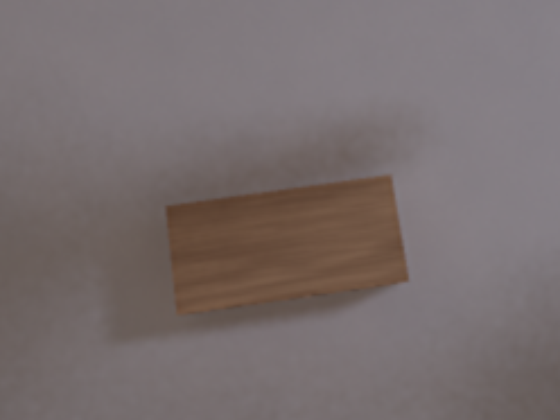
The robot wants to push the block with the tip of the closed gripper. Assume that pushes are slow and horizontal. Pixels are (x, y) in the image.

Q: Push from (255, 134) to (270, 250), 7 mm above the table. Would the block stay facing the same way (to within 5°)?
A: No
